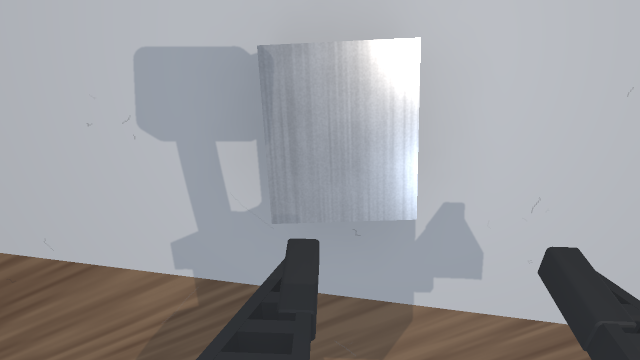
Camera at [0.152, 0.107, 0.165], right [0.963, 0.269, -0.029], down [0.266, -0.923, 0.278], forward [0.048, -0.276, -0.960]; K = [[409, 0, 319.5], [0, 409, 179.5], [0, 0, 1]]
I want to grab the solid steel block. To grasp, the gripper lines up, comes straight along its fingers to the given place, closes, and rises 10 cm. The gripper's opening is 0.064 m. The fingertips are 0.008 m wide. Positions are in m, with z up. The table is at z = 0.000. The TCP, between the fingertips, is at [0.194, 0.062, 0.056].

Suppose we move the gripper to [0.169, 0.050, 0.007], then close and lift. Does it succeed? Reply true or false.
false

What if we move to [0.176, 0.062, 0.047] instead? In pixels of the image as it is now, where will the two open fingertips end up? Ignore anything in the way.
[266, 224] and [473, 231]

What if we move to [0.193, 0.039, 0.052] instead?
[296, 311] and [500, 318]
